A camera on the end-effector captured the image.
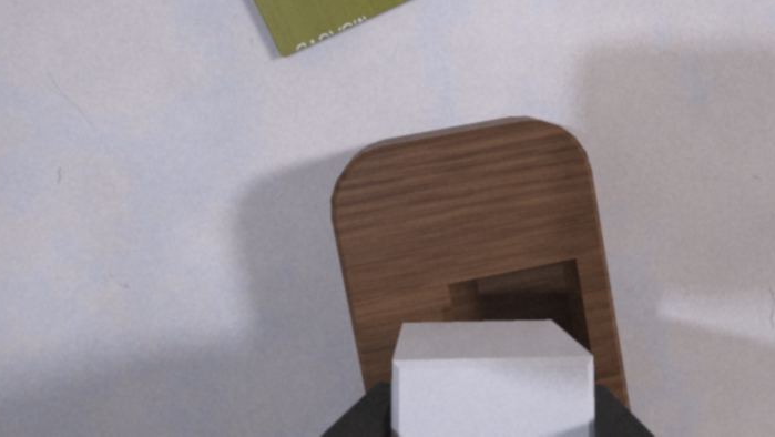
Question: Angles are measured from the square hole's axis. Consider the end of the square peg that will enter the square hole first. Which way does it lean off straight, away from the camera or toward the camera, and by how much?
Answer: Away from the camera, 10°

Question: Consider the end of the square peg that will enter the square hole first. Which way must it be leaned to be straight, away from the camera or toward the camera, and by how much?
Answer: Toward the camera, 10°

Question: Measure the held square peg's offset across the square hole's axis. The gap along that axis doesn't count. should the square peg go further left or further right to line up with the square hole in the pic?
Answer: further right

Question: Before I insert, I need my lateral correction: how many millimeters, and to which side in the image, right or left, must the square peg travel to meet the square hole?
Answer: 11.5 mm, right

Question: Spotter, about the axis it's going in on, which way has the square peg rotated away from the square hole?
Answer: Clockwise

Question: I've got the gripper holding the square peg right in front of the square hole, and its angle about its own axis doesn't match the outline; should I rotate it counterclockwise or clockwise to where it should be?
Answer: Rotate it 11° counterclockwise.
